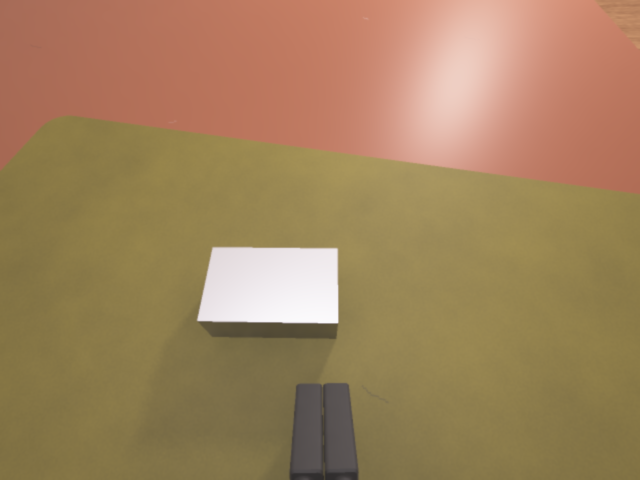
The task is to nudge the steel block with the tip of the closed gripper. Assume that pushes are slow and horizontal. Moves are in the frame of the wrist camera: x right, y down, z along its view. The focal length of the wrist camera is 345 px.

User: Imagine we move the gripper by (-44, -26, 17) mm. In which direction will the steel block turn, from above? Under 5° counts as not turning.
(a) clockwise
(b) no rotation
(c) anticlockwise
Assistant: a

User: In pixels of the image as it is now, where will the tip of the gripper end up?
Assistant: (202, 307)

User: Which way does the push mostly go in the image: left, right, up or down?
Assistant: left
